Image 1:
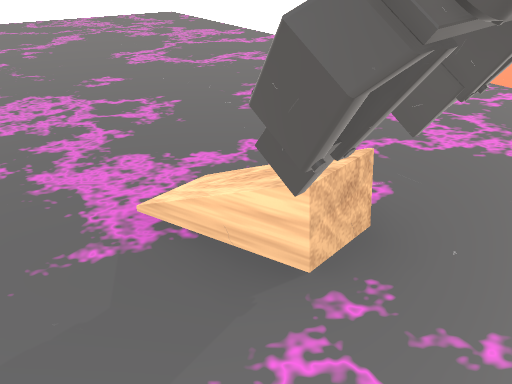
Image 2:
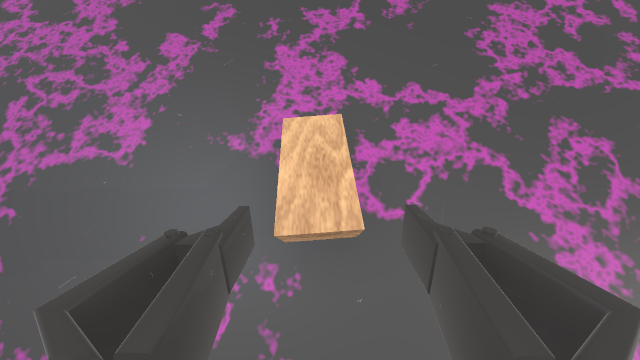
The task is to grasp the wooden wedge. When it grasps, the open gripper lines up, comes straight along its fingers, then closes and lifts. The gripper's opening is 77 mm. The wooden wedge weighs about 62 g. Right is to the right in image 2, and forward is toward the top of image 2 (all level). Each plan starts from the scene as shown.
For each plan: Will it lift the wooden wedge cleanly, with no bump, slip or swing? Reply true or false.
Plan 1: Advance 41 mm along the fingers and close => true
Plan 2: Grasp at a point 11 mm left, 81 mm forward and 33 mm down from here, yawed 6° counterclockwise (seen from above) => true
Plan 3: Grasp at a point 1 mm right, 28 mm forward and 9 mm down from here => false
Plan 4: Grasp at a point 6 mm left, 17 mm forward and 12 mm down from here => true
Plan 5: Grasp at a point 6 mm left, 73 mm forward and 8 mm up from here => false
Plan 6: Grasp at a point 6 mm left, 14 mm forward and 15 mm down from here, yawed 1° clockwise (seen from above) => true
